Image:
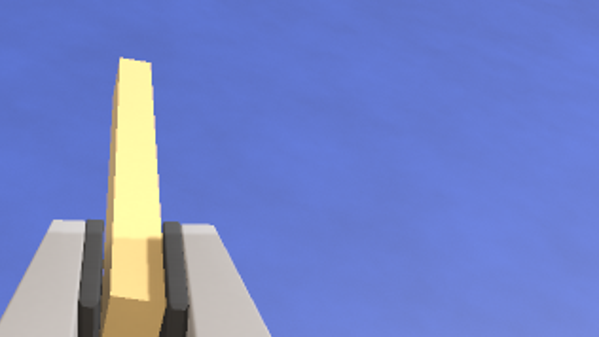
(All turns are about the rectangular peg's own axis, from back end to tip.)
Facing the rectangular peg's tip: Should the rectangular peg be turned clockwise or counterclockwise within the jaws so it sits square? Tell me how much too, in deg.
Clockwise, 8°
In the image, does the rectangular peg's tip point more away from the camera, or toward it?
Away
